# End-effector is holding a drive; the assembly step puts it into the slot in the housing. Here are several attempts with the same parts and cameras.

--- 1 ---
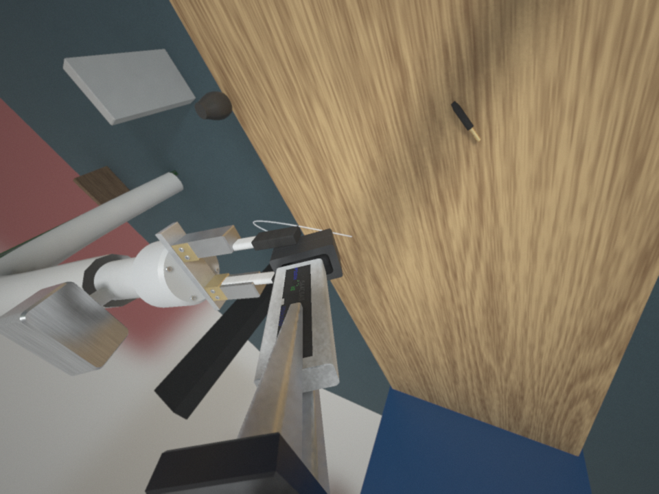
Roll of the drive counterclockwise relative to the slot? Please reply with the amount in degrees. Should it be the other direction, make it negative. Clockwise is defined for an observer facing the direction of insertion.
-3
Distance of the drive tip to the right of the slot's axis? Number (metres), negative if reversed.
-0.0038
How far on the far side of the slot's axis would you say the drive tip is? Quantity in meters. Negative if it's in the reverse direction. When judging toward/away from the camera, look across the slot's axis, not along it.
0.0020
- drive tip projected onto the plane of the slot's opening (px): [301, 271]
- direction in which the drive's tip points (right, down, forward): [-0.09, -0.49, 0.87]

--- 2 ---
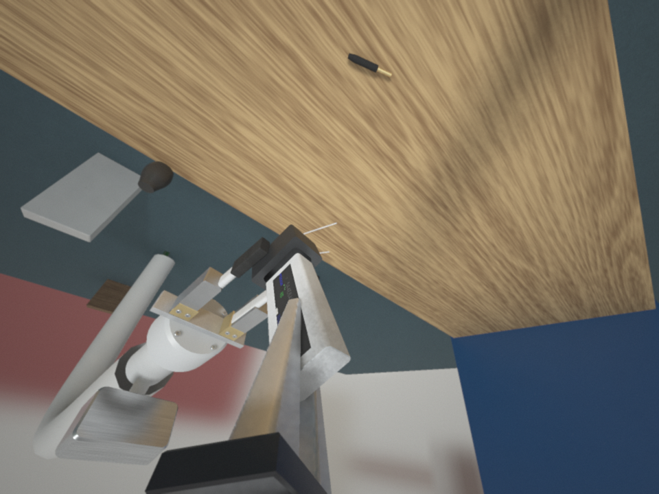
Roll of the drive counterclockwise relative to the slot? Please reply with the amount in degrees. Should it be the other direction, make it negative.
0
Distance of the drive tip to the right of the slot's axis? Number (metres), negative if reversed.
0.0004
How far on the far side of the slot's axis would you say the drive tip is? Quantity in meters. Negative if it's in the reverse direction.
-0.0004
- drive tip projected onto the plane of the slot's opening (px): [288, 269]
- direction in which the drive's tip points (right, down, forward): [-0.27, -0.44, 0.85]

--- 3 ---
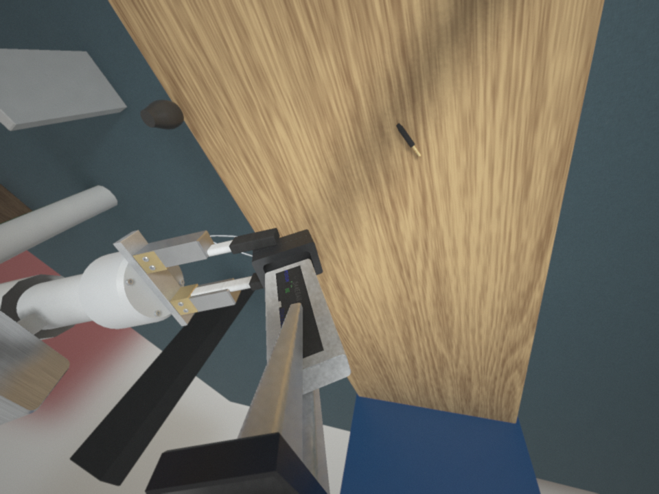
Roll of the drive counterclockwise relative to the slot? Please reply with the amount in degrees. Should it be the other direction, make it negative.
0
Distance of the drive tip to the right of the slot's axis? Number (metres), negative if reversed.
0.0000
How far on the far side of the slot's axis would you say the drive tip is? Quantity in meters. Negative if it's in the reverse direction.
0.0000
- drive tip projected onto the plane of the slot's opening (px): [289, 267]
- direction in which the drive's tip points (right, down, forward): [-0.26, -0.45, 0.85]

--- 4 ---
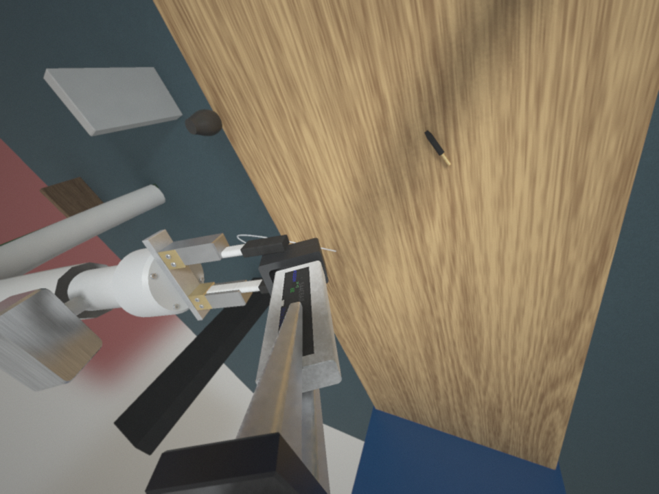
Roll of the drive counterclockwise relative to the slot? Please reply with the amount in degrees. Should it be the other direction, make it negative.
0
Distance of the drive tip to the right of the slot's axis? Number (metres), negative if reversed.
0.0042
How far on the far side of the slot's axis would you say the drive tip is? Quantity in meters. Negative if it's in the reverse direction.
-0.0045
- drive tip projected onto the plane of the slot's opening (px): [300, 270]
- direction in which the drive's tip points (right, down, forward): [-0.11, -0.45, 0.88]

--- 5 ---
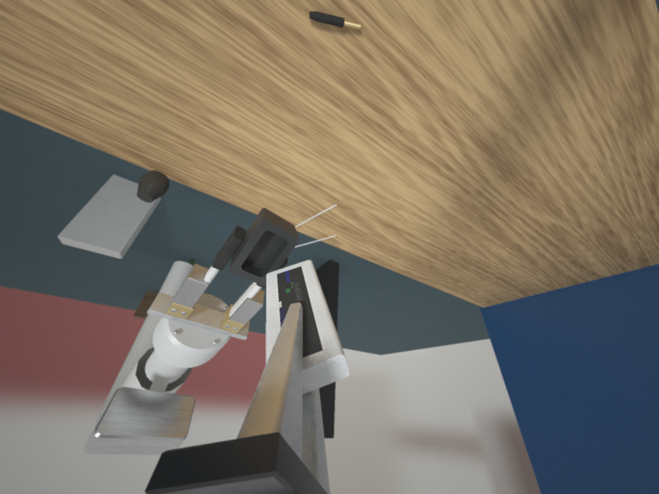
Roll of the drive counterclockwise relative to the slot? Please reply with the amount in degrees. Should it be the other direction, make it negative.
-39
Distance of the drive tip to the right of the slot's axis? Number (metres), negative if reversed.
0.0169
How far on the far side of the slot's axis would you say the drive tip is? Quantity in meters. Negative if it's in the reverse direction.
0.0138
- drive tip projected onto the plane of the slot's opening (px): [290, 268]
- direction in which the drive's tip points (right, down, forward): [-0.24, -0.44, 0.86]

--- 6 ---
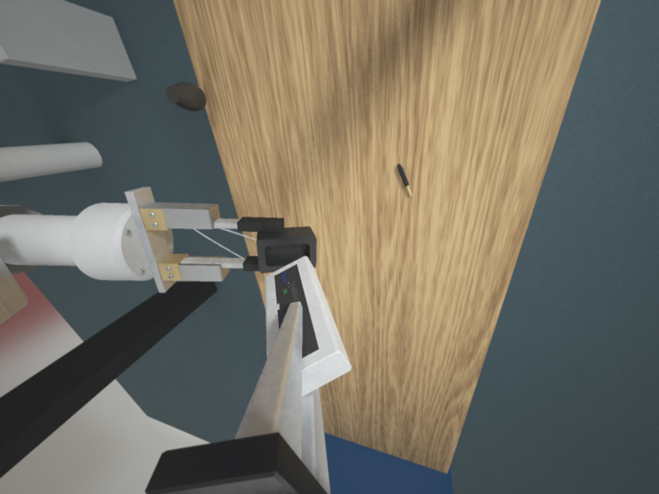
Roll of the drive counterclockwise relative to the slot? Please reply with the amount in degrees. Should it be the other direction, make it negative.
27
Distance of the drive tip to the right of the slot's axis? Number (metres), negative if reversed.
-0.0011
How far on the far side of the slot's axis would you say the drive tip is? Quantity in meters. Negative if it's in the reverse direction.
0.0018
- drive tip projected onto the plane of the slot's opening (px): [287, 257]
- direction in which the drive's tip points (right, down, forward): [-0.26, -0.45, 0.85]

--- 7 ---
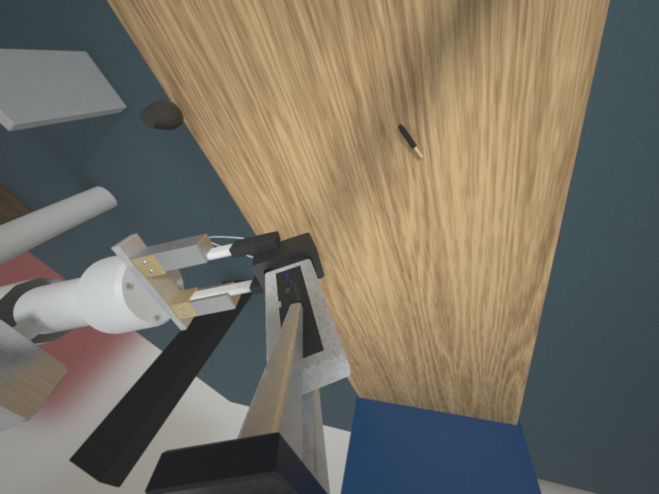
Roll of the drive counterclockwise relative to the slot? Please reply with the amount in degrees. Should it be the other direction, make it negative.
0
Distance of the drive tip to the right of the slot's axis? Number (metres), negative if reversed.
-0.0002
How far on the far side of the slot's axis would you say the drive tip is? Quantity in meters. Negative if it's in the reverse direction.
-0.0010
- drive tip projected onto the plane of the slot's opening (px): [290, 270]
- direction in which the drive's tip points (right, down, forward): [-0.26, -0.45, 0.85]

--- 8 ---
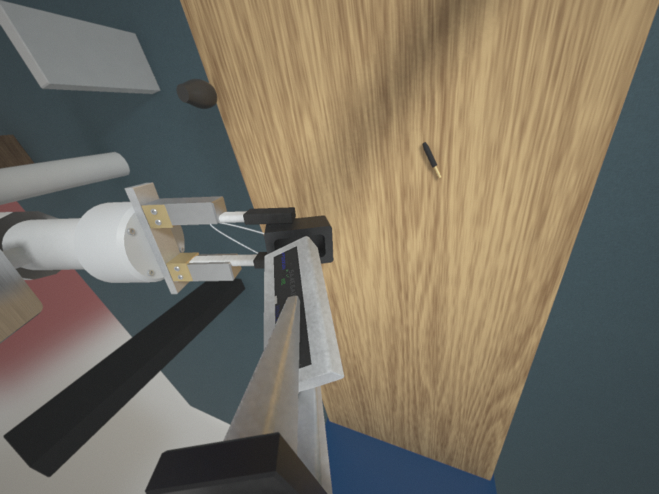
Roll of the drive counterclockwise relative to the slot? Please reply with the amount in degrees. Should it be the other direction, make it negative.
27
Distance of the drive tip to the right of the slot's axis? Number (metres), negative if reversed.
-0.0066
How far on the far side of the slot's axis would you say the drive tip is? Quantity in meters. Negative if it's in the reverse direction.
-0.0024
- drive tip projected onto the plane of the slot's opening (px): [290, 246]
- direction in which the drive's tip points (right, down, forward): [-0.19, -0.72, 0.67]
